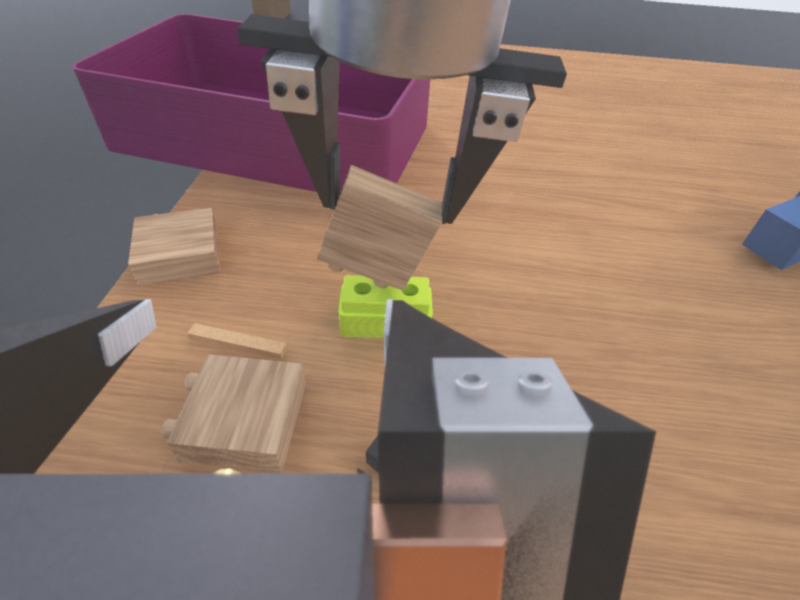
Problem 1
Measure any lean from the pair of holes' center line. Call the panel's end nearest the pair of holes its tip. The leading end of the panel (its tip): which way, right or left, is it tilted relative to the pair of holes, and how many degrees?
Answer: Left, 20°

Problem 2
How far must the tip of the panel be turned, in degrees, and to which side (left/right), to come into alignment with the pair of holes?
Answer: 20 degrees, right

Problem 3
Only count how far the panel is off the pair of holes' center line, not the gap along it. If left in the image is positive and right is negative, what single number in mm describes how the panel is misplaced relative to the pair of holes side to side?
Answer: +15.2 mm

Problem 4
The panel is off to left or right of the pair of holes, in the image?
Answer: Left

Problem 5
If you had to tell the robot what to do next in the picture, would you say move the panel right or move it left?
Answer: I'd say move it right.

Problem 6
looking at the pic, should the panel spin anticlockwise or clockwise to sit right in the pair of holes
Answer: anticlockwise

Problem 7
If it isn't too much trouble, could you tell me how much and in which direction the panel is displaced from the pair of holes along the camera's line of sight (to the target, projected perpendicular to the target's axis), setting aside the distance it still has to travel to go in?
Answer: 3.6 mm away from the camera
